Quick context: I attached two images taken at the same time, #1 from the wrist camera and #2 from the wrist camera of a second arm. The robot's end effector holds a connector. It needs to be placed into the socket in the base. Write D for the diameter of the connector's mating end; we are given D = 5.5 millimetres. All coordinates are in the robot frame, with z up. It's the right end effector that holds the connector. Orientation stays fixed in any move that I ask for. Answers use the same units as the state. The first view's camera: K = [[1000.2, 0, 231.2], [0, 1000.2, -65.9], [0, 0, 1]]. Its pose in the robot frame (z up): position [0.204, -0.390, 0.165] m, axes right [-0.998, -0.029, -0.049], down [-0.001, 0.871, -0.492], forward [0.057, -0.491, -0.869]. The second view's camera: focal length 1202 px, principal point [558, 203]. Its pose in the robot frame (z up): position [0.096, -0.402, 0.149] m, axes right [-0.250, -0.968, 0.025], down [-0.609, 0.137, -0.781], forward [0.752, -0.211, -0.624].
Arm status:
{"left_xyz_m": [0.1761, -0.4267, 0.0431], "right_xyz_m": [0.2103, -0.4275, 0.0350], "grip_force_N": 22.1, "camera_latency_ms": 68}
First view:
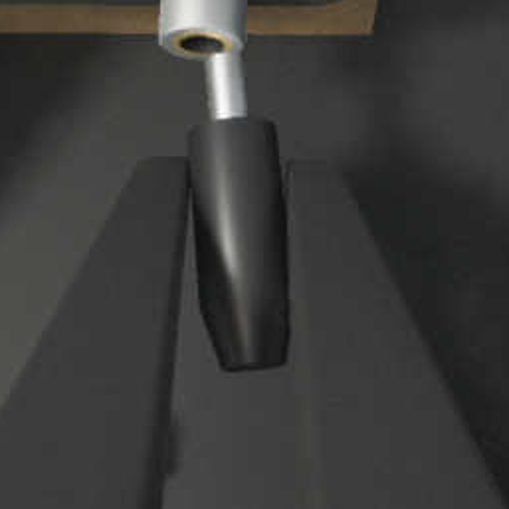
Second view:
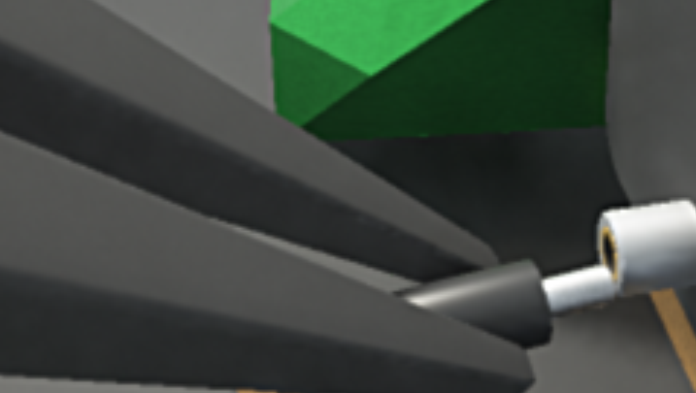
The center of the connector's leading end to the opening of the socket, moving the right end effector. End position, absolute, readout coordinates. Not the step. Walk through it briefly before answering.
Now at [0.2103, -0.4275, 0.0350]
Move by [0.0029, -0.0004, 0.0027]
x: 0.2103 + 0.0029 = 0.2132
y: -0.4275 - 0.0004 = -0.4279
z: 0.0350 + 0.0027 = 0.0377
Final answer: [0.2132, -0.4279, 0.0377]
